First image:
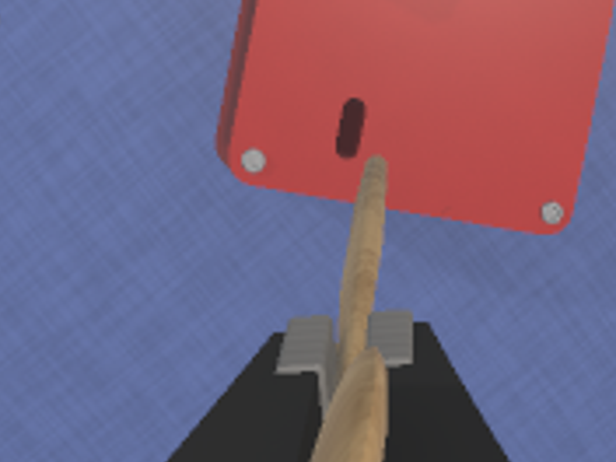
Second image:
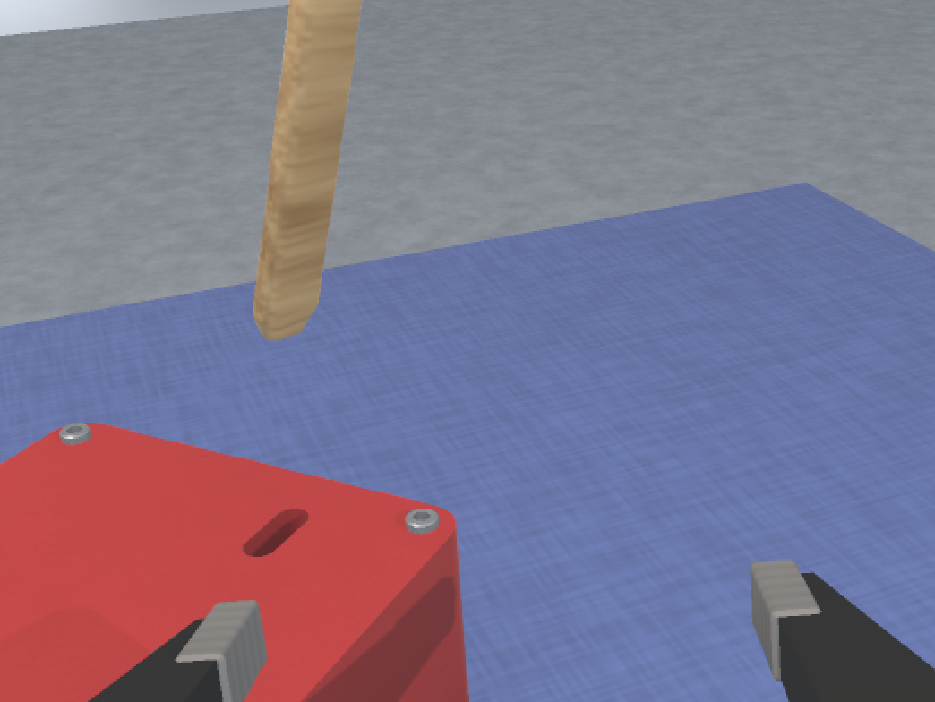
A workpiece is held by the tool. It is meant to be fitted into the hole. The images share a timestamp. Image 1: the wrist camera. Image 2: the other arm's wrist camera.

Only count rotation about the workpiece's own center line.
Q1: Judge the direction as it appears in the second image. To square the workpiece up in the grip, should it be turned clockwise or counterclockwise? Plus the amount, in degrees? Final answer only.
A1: 21° counterclockwise
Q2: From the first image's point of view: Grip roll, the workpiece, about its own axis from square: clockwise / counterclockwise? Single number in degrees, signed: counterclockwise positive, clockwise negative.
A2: -21
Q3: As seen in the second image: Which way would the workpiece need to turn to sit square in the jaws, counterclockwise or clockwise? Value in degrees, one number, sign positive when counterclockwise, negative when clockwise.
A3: 21
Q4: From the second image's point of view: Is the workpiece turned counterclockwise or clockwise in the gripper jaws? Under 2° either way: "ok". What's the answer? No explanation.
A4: clockwise
